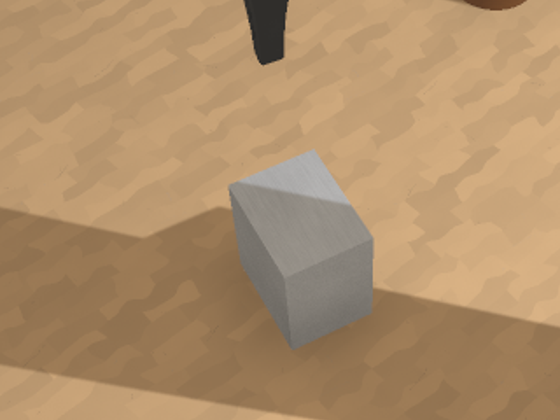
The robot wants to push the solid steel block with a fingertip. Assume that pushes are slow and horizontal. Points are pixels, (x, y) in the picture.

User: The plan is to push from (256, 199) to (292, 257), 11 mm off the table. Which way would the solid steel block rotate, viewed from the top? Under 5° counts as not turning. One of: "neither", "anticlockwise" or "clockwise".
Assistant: neither
